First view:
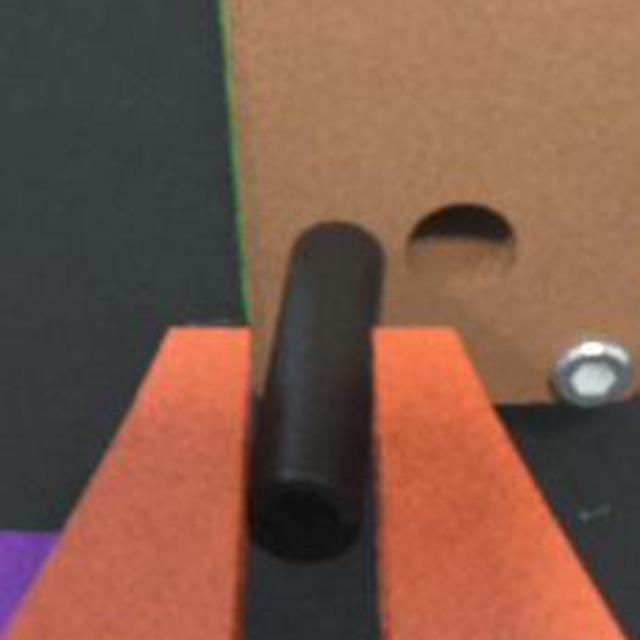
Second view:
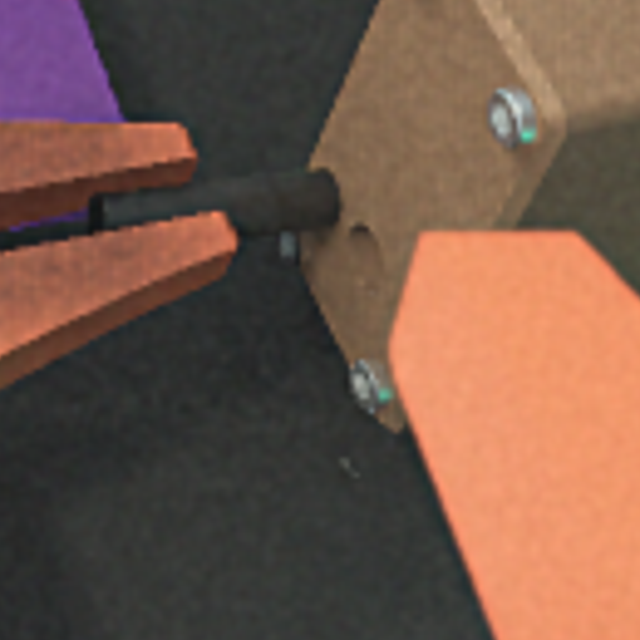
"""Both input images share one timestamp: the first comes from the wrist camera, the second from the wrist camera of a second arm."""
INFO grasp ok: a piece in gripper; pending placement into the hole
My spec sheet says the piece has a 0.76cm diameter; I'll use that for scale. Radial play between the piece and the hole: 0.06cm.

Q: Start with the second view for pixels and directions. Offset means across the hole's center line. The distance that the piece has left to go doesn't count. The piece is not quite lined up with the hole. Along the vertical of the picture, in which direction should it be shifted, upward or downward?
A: Downward
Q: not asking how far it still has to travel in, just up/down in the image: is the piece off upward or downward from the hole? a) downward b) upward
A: b
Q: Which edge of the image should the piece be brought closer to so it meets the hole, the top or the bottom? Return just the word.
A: bottom
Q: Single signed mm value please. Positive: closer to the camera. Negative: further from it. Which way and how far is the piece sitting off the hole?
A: -5.2
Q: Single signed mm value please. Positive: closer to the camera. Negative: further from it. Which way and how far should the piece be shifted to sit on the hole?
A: 5.2
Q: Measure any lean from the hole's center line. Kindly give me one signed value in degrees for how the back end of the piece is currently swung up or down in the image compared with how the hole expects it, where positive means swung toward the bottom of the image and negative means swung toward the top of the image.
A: -6°
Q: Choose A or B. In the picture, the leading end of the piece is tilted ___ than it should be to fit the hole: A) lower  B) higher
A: A
